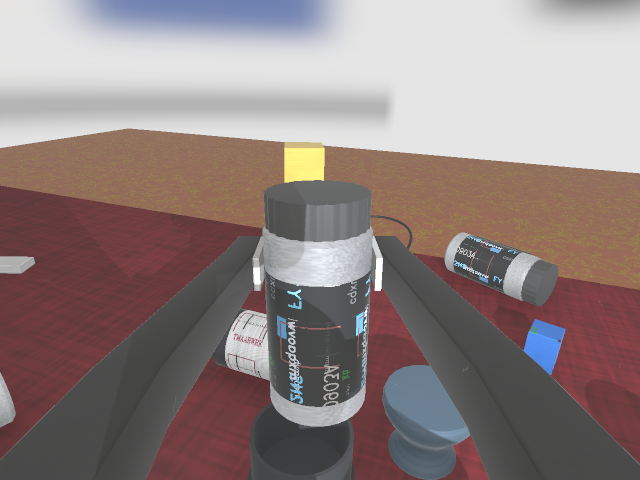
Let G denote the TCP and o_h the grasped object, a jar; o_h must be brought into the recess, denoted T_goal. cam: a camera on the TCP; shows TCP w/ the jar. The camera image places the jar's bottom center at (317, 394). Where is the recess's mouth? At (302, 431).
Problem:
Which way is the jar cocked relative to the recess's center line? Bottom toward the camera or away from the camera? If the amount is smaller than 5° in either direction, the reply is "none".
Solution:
none

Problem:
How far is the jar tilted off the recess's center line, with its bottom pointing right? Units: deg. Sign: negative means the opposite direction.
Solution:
+1

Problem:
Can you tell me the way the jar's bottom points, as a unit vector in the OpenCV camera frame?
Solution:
[0.00, 0.94, 0.34]

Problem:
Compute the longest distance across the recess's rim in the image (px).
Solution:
97

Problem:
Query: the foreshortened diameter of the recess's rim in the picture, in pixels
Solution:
79

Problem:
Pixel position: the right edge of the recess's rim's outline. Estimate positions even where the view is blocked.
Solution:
(350, 432)

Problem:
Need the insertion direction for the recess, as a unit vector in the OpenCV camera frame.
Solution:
[-0.02, 0.92, 0.38]

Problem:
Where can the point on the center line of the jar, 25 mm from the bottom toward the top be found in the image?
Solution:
(317, 343)

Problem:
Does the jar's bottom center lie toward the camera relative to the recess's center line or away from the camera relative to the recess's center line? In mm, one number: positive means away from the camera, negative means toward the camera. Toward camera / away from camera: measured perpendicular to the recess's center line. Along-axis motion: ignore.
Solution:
+3

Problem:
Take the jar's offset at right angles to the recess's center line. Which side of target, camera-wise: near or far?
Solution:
Far.

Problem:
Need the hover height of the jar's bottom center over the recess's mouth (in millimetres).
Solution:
18

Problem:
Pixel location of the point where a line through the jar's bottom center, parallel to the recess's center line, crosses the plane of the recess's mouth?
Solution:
(316, 425)
